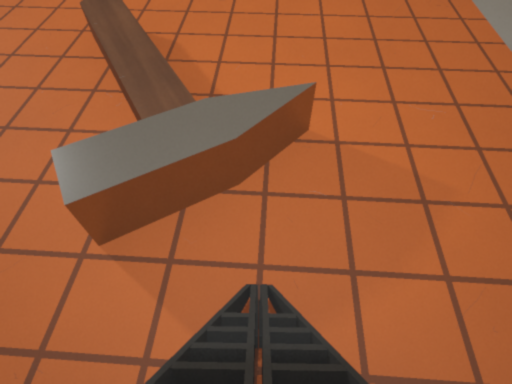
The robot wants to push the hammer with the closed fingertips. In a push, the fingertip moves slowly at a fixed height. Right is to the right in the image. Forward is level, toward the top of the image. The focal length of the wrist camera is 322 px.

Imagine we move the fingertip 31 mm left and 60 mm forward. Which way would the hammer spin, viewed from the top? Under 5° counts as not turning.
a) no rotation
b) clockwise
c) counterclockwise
a
